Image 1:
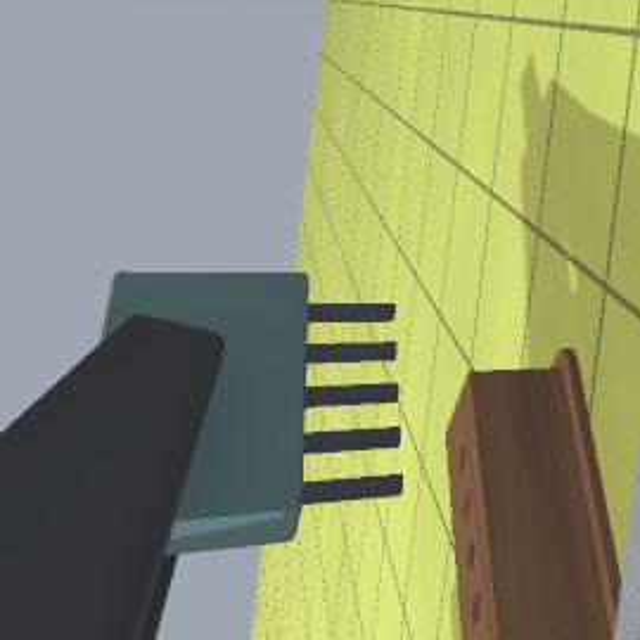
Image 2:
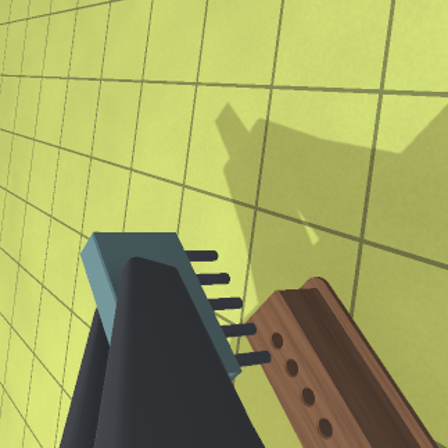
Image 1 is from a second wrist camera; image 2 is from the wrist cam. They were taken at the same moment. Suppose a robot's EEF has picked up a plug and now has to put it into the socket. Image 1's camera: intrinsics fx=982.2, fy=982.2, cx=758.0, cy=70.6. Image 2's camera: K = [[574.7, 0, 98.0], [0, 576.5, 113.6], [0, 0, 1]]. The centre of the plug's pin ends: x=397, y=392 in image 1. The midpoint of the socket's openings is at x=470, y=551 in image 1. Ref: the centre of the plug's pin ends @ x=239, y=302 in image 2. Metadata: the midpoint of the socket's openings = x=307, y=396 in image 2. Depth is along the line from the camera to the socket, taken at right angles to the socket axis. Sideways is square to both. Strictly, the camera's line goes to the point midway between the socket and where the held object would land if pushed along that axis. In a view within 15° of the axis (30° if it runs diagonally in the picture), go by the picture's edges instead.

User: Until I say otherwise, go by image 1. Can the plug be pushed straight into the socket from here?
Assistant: No. Shift the plug 15.7 mm down in the image and 5.5 mm toward the camera. Then guide it straight in.
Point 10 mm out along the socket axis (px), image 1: x=362, y=565
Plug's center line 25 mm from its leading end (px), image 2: x=119, y=310
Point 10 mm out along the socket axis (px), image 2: x=262, y=404
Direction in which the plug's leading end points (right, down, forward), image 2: [0.88, 0.10, 0.47]
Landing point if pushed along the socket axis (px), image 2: x=266, y=300
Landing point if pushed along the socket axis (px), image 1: x=462, y=389
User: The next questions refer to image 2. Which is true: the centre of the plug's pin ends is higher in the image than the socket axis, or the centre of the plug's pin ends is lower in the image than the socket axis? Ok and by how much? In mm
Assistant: Higher, 16.0 mm
